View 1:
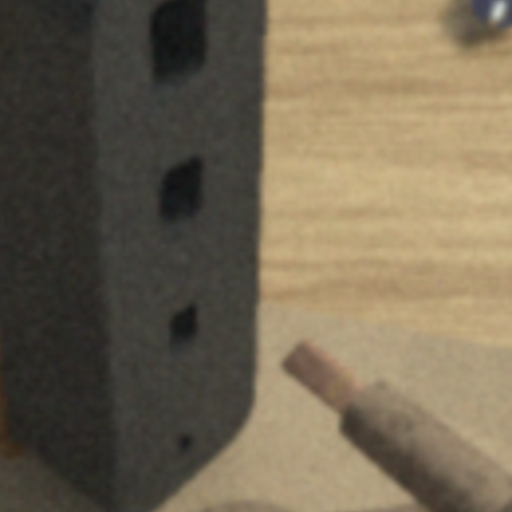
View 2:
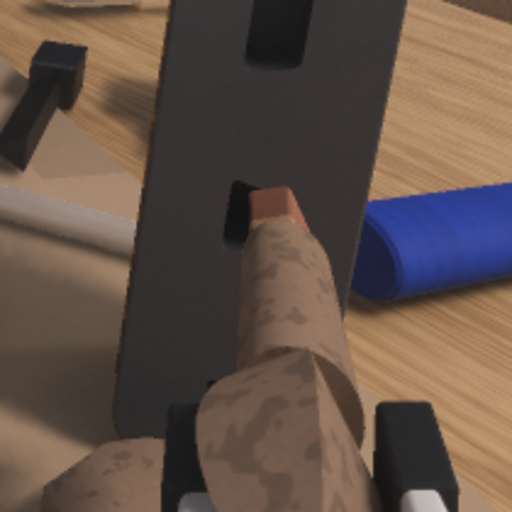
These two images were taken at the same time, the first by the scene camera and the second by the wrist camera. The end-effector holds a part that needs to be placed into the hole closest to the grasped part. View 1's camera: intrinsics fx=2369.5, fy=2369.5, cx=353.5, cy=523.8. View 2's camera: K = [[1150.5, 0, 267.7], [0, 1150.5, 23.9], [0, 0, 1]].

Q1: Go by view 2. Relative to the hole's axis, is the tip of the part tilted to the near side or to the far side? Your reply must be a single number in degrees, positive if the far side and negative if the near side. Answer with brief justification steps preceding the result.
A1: If it were straight, the part would be seen about 25° from end-on
It's seen about 30° from end-on
Its rear end leans 30 - 25 = 5° to the far side, so its tip points to the near side
=> -5

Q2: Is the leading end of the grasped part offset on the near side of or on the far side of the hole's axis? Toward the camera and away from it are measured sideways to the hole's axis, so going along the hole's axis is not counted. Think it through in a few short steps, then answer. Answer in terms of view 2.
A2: View 2: tip at (282, 217), hole at (246, 218)
View 1: tip at (299, 356), hole at (183, 330)
Let g be the gap along the axis, d the offset away from view 2's camera, and s the offset to the right in view 2
s ≈ 5.7 mm
In view 2 it looks 0.2 mm out along the axis: 0.41 g + 0.91 d - 0.03 s = 0.2
In view 1 it looks 17.6 mm out along the axis: 0.91 g + 0.4 d + 0.11 s = 17.6
Solving: g = 23.0 mm, d = -10.0 mm
=> near side

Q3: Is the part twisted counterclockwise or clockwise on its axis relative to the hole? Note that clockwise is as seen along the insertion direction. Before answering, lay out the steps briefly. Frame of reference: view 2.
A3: Across its tip, its midline runs from (264, 224) to (300, 210)
Matched to the hole, that would run from (263, 215) to (301, 220)
So it's rolled about 32° counterclockwise
=> counterclockwise

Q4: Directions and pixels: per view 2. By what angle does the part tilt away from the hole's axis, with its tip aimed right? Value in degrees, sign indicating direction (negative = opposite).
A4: +1
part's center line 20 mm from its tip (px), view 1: (392, 430)
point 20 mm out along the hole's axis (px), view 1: (270, 396)
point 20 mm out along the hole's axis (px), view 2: (248, 273)
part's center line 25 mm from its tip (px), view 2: (291, 316)
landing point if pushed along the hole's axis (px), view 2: (275, 159)
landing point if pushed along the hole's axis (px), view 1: (195, 278)

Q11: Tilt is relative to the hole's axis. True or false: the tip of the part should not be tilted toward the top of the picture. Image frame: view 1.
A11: True

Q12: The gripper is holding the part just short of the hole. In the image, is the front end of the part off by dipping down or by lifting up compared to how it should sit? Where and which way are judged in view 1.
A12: up
